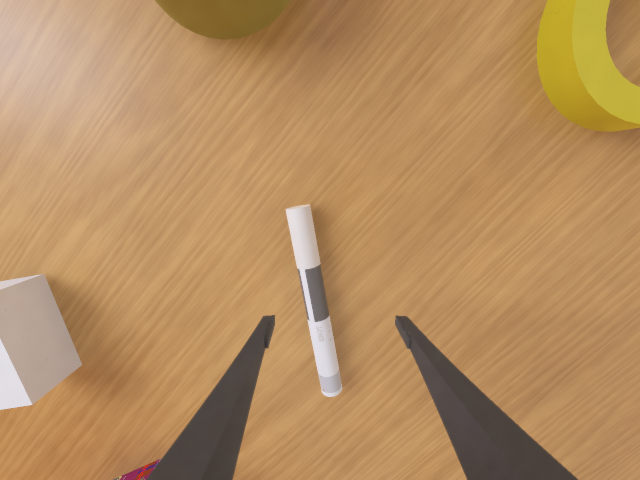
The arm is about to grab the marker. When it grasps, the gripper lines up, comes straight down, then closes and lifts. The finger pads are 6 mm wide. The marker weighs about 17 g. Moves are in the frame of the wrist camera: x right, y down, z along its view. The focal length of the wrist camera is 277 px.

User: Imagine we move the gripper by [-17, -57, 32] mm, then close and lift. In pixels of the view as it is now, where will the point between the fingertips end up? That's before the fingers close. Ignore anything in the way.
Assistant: [306, 219]

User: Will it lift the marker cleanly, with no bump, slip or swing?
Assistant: Yes

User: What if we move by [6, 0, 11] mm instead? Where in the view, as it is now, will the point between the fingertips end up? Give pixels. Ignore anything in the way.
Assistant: [344, 314]

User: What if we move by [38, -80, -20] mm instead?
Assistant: [419, 161]

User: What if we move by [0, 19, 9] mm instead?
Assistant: [334, 348]

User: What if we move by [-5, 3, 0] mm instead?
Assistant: [326, 325]

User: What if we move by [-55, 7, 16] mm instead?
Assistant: [241, 323]
